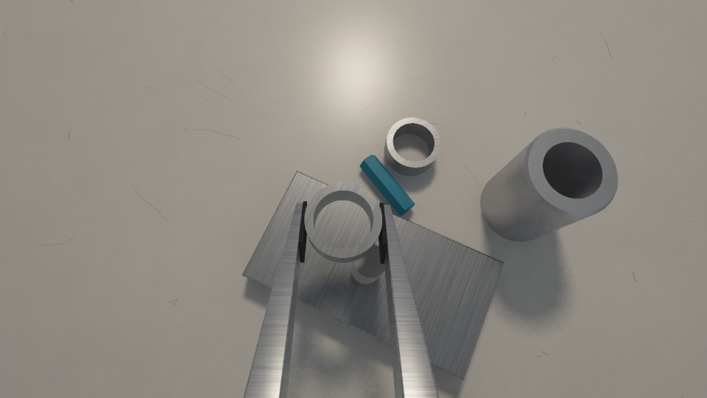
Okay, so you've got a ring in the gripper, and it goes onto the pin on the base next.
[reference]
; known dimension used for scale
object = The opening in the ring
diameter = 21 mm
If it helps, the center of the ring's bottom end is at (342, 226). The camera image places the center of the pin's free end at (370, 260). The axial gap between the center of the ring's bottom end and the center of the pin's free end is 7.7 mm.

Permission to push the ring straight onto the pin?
No. Move the ring 11.0 mm to the right and 11.6 mm toward the bottom of the picture. Then guide it straight on.
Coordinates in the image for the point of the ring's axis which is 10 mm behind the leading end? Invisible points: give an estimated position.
(343, 220)
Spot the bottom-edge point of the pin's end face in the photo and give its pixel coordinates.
(370, 277)
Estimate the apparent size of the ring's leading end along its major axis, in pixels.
72
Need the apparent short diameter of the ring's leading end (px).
70
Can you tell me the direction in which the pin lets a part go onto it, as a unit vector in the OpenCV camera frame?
[-0.04, 0.28, 0.96]
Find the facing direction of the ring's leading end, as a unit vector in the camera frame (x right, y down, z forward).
[-0.04, 0.28, 0.96]
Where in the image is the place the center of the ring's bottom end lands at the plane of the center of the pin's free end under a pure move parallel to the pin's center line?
(342, 231)
